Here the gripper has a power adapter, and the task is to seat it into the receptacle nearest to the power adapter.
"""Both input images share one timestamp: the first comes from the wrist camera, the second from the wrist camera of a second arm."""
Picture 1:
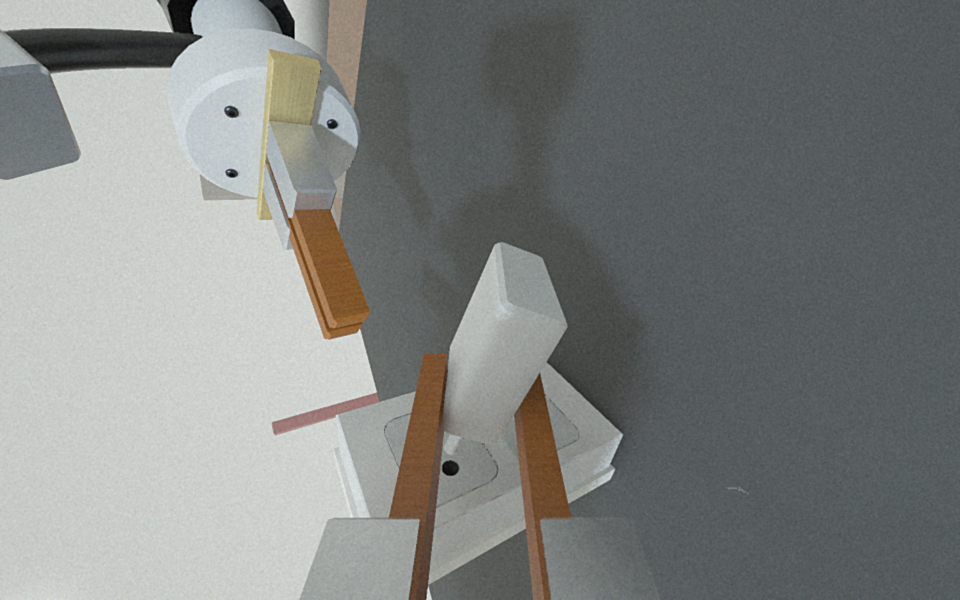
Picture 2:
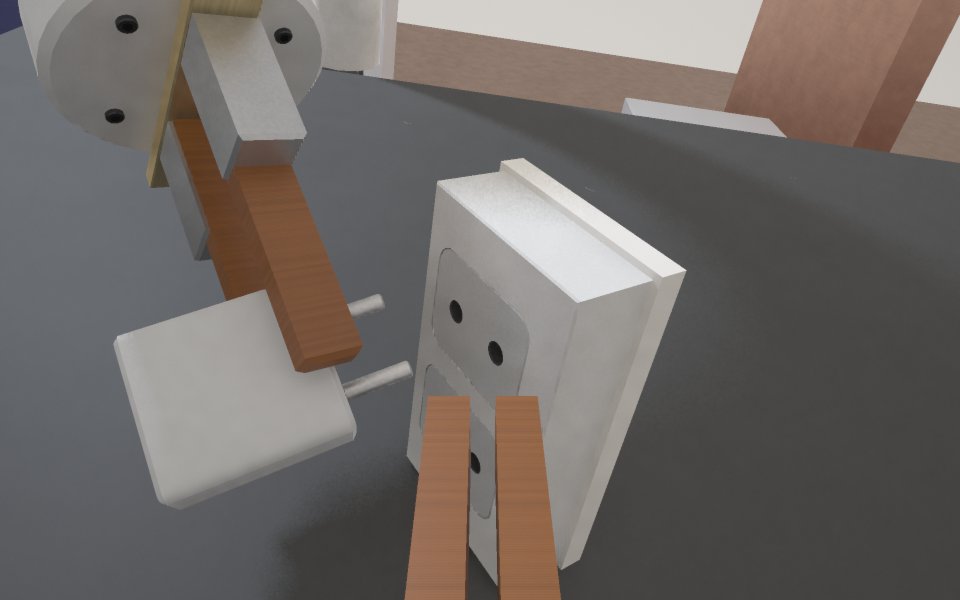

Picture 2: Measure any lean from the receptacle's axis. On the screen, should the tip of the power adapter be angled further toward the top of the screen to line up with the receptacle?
No

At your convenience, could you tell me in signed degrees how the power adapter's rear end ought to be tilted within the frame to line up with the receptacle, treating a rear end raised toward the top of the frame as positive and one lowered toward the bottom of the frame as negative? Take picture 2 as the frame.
+4.0°

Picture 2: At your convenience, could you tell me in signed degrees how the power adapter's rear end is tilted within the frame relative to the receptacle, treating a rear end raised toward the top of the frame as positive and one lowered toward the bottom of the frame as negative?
-4.0°

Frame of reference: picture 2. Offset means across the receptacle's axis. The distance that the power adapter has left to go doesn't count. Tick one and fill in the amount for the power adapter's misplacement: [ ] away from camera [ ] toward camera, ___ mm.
Away from camera, 5.3 mm

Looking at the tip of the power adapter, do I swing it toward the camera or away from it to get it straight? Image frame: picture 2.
Away

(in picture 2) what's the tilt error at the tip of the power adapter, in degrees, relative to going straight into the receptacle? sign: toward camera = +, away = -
+14.1°

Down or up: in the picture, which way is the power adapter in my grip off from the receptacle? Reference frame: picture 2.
up

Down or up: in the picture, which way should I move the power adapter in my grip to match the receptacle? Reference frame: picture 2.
down

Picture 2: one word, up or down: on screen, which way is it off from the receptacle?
up
